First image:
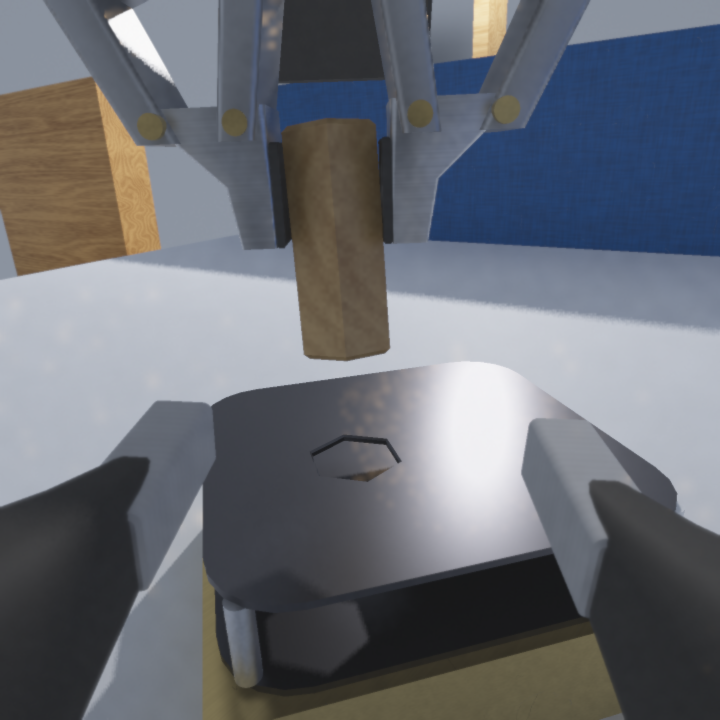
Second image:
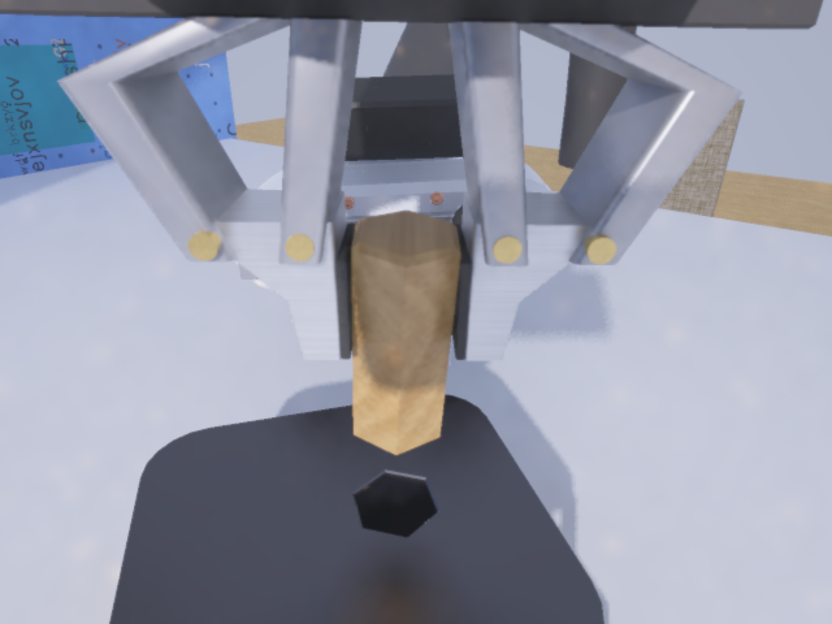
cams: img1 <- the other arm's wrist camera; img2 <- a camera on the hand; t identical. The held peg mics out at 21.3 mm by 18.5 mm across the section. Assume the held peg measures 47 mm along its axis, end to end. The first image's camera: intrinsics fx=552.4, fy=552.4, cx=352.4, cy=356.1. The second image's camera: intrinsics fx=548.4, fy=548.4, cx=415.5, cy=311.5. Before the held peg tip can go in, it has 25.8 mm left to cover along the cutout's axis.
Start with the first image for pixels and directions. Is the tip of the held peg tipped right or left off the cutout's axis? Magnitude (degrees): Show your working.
Tip at (348, 351)
30 mm back along its center line: (336, 212)
If it were straight, that would be at (341, 212)
The difference has a component of 4.8 px left
At about 4.85 px/mm, that's 4.8 / 4.85 = 1.0 mm
Its tail end leans asin(1.0 / 30) = 2° that way, so its tip points right
Final answer: right, 2°
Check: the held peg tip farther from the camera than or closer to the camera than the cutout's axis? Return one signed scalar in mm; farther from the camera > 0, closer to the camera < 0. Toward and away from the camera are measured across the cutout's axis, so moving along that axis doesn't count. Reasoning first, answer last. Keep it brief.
The first image: tip at (348, 351), cutout at (354, 456)
The second image: tip at (396, 421), cutout at (395, 501)
Let g be the gap along the axis, d the offset away from the first image's camera, and s the offset to the right in the first image
s ≈ -0.3 mm
In the first image it looks 22.9 mm out along the axis: 0.86 g + 0.51 d = 22.9
In the second image it looks 16.8 mm out along the axis: 0.69 g - 0.72 d - 0.02 s = 16.8
Solving: g = 25.8 mm, d = 1.4 mm
Final answer: 1.4
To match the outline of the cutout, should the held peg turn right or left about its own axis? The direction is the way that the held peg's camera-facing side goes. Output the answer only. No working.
right
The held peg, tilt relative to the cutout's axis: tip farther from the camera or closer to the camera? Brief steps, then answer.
If it were straight, the held peg would be seen about 70° from end-on
It's seen about 78° from end-on
Its tail end leans 78 - 70 = 8° farther from the camera, so its tip points closer to the camera
Final answer: closer
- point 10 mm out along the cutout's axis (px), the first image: (352, 418)
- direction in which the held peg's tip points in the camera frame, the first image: [0.08, 0.97, 0.23]
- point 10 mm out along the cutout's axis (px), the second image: (395, 470)
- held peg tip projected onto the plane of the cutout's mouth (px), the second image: (396, 505)
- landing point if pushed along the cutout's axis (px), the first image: (353, 453)
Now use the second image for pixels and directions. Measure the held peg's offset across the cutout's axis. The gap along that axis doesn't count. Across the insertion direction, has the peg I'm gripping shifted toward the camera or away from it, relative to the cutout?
It has shifted toward the camera.
